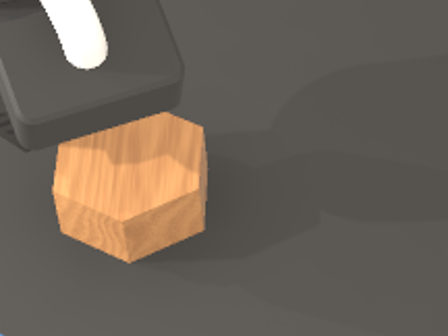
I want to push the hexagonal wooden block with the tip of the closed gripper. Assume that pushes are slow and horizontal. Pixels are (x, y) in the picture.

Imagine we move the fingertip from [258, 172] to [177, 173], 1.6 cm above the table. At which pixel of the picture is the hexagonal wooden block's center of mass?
[132, 179]

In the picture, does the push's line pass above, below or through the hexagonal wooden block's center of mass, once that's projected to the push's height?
Through it

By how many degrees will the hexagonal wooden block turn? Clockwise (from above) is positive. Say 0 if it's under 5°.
0
